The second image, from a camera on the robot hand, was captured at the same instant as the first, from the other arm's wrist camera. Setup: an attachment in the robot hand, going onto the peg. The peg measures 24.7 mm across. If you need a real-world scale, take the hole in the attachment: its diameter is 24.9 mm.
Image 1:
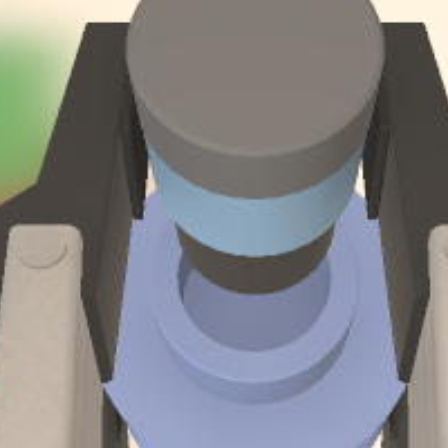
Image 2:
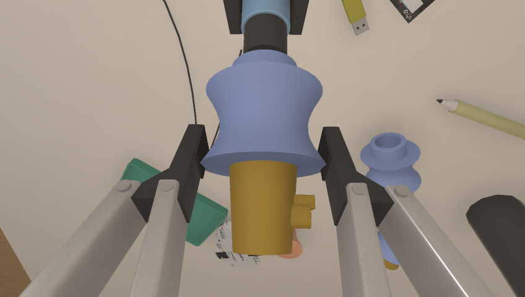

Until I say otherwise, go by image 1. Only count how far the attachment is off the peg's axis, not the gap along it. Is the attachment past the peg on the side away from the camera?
No
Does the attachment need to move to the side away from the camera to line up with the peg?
Yes
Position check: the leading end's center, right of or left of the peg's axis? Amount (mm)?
left, 0.2 mm
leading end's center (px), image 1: (254, 274)
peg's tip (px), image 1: (255, 218)
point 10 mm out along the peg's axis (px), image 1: (255, 242)
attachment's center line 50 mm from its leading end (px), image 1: (255, 359)
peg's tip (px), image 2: (265, 59)
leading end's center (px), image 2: (264, 70)
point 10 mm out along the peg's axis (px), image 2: (264, 75)
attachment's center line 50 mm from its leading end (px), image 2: (263, 163)
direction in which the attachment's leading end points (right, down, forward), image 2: [0.01, -0.96, 0.29]
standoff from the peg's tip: 10.5 mm
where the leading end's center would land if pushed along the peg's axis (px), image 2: (264, 53)
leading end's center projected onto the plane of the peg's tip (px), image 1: (254, 251)
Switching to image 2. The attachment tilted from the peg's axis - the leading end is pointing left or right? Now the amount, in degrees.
0°
